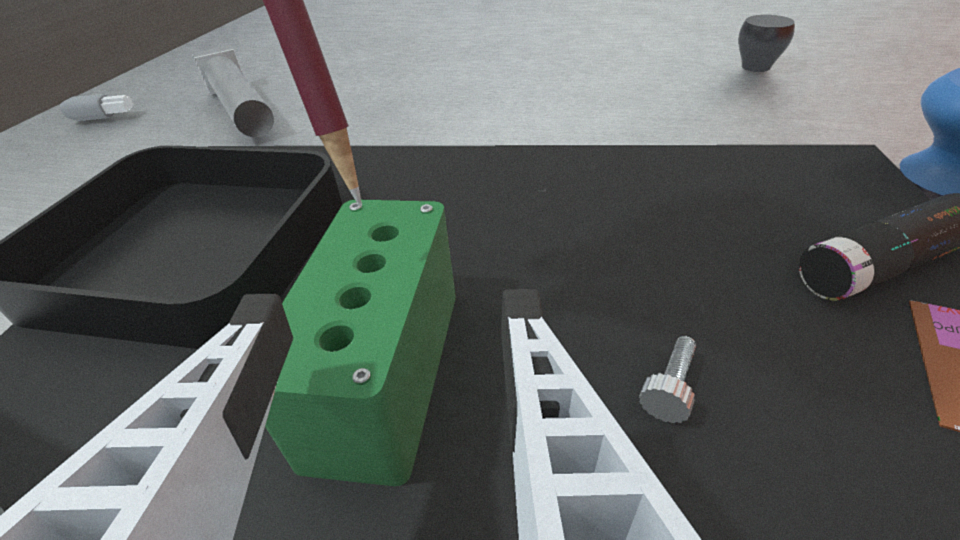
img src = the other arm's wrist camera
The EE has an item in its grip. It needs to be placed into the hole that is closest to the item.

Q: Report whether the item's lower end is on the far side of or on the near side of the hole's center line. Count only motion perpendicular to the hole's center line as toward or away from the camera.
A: near side
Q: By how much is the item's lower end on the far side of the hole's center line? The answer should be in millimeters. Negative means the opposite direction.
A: -3.7
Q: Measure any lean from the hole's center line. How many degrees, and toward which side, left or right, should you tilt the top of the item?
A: 6 degrees, right
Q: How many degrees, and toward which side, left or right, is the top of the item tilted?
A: 6 degrees, left
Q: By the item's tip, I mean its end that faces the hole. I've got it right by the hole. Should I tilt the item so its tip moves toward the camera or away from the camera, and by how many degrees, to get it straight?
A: Tip away from the camera, 18°
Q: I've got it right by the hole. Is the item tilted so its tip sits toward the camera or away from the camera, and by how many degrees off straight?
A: Tip toward the camera, 18°
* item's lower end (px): (360, 205)
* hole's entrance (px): (370, 261)
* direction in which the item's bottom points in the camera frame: [0.25, 0.87, 0.42]
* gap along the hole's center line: 21.5 mm
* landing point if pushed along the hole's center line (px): (376, 267)
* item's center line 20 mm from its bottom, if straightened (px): (341, 134)
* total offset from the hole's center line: 3.9 mm
